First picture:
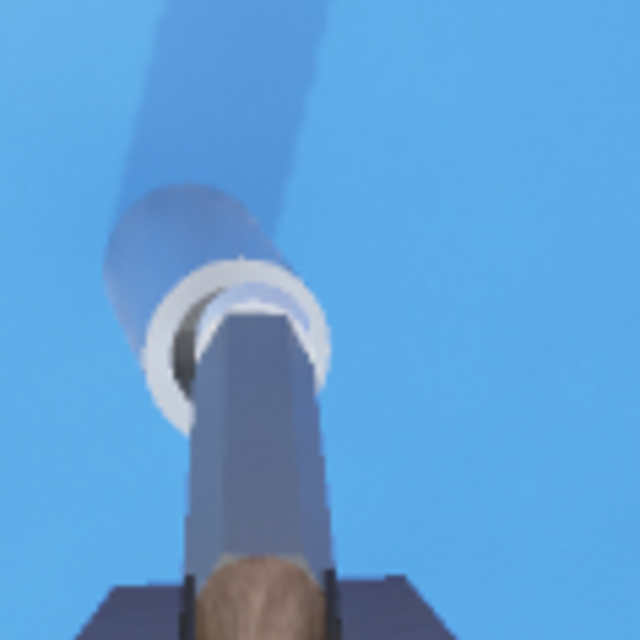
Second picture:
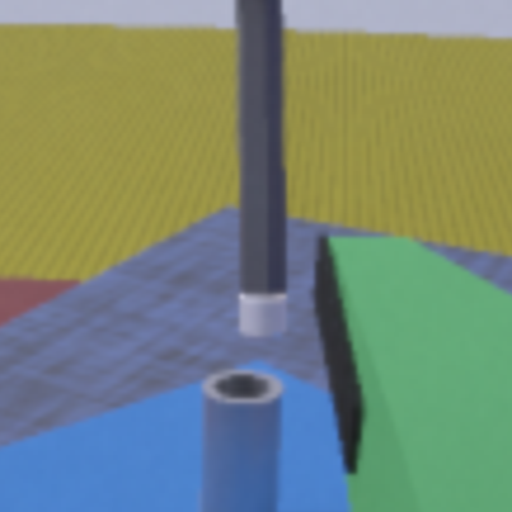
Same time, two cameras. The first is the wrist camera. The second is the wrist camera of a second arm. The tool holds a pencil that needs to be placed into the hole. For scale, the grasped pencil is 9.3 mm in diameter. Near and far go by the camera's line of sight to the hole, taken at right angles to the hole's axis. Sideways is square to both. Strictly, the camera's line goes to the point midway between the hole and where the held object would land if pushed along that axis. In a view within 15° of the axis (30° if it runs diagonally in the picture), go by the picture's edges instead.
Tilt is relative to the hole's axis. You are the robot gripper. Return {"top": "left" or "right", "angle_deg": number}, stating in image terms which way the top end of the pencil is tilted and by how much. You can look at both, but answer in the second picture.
{"top": "left", "angle_deg": 2}
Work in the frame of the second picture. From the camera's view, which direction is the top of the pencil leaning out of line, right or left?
Left
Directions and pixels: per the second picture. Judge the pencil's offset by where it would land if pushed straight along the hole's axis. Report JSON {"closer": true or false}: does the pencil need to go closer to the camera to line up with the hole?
{"closer": true}
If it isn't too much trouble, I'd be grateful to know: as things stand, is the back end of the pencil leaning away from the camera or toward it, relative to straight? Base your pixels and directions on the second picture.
Away
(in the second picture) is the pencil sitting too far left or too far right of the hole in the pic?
too far right
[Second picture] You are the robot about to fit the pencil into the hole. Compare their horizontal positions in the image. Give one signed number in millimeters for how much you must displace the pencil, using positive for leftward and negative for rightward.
+4 mm
